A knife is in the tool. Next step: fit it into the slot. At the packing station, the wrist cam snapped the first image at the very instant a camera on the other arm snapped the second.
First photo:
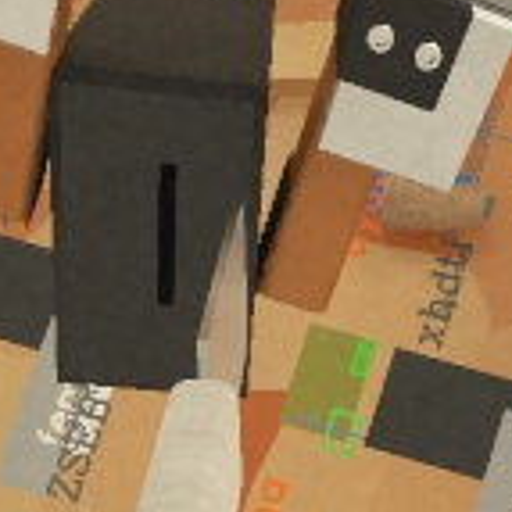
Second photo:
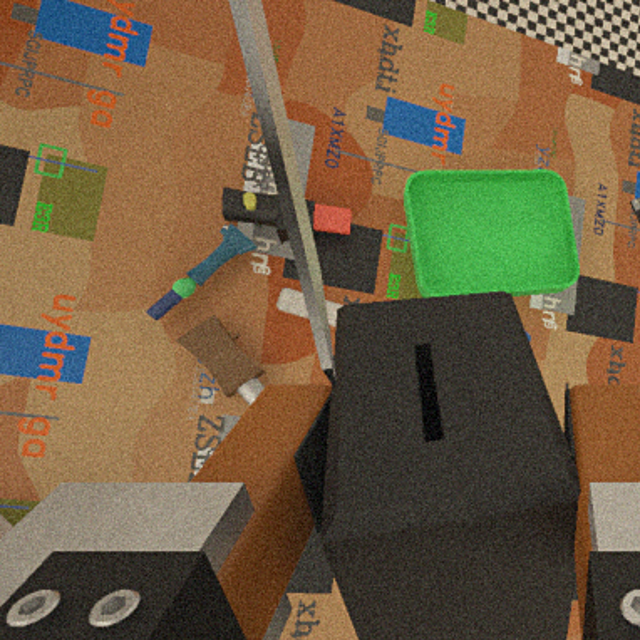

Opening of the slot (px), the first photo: x=166, y=238
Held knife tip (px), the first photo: x=243, y=261
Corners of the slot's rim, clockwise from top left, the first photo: x=160, y=164, x=176, y=165, x=172, y=307, x=157, y=306
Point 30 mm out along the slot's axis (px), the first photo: x=150, y=305
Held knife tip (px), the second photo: x=331, y=358
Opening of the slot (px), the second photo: x=427, y=386
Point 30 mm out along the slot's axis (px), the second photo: x=405, y=212
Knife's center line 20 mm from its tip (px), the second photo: x=303, y=238
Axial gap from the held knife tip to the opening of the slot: 8 mm
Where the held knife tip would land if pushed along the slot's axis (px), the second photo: x=341, y=397
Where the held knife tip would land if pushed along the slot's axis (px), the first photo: x=245, y=245
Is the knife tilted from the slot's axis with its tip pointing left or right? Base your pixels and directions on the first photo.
Right
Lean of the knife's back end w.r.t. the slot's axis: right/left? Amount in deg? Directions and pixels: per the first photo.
2° left
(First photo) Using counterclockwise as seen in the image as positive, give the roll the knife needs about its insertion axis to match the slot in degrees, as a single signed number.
-6
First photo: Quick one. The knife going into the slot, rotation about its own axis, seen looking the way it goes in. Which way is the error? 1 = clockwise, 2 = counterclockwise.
2
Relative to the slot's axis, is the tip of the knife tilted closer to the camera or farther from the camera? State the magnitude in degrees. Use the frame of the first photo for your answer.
3° farther
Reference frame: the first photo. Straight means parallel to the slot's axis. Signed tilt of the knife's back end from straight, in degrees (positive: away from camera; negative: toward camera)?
-3°
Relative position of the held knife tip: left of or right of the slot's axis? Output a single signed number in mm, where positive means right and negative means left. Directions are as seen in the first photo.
14
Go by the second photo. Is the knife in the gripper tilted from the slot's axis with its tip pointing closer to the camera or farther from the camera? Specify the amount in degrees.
3° farther
